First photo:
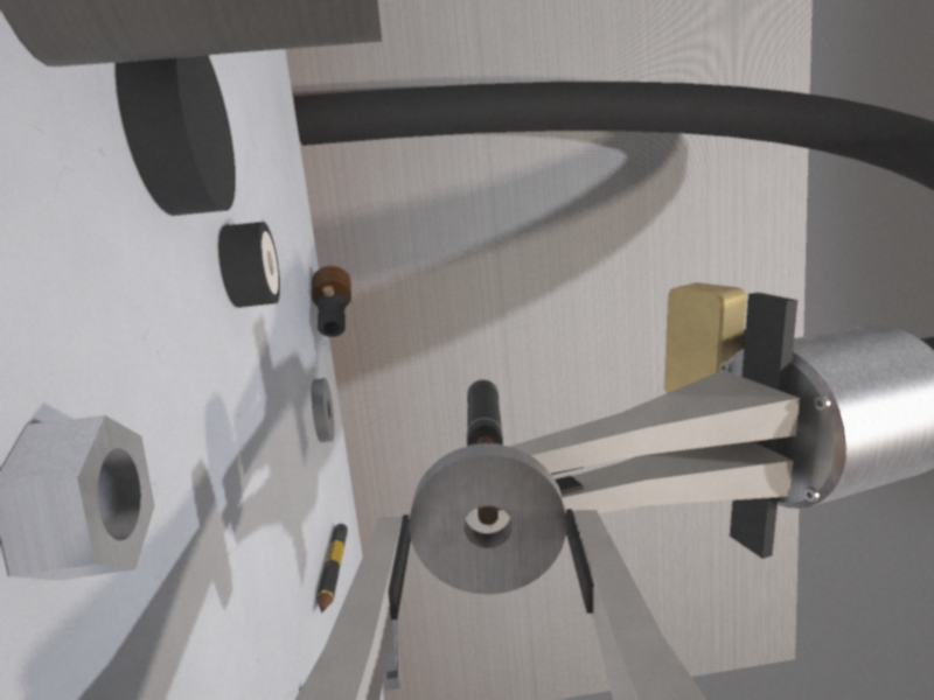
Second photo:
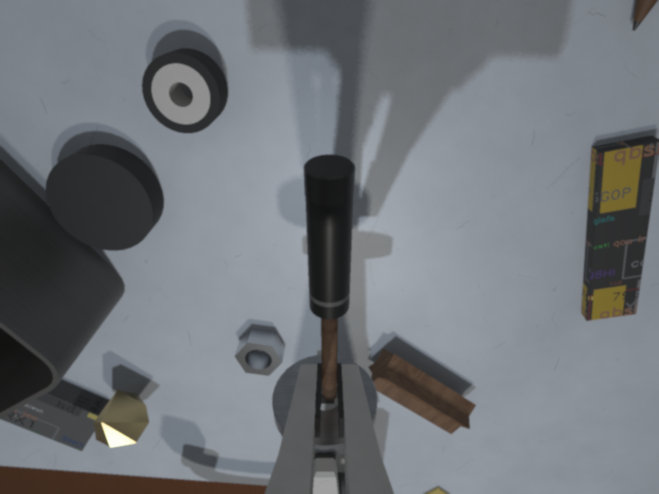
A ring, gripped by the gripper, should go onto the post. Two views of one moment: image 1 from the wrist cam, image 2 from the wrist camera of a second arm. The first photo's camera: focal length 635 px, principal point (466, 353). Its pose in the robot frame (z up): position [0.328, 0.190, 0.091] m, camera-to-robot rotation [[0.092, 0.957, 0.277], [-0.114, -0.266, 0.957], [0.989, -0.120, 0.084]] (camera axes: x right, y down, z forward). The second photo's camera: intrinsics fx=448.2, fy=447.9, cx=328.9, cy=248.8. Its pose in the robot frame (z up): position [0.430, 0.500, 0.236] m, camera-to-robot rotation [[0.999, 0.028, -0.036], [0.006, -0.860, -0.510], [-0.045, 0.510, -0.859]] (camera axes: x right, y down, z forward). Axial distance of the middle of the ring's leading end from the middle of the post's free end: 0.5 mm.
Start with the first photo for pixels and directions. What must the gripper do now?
It's lined up and straight, so guide it straight on.
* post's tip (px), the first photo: (488, 517)
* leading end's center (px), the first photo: (487, 512)
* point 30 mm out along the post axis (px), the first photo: (491, 581)
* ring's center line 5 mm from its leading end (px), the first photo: (487, 521)
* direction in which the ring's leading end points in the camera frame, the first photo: [0.01, -0.28, 0.96]
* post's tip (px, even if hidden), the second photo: (329, 395)
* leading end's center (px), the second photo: (324, 395)
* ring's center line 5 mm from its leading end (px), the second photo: (325, 402)
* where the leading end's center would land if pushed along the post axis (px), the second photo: (324, 395)
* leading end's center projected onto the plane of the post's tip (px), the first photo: (487, 511)

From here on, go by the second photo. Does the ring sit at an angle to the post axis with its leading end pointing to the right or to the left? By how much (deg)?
0°
